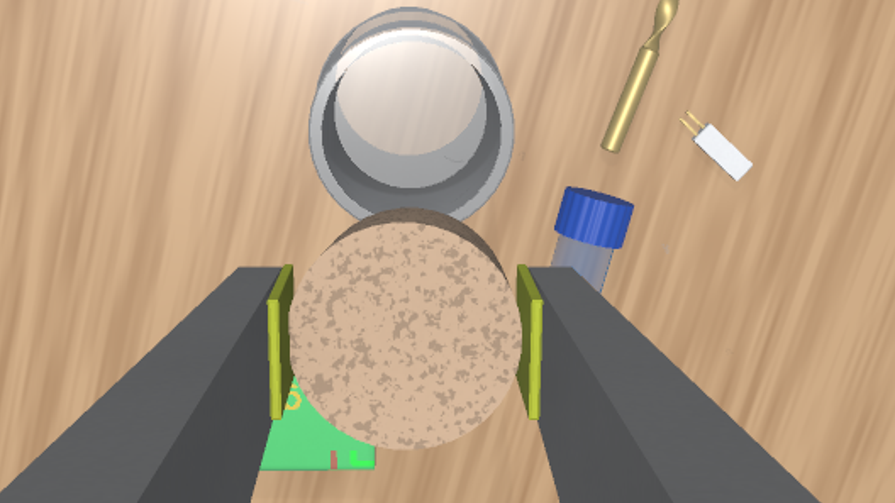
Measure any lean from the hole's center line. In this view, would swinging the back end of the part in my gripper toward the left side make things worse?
Yes
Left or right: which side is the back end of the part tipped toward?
Left
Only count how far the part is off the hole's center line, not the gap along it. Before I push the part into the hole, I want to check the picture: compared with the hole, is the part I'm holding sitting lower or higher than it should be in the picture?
lower
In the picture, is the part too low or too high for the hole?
It's too low in the picture.
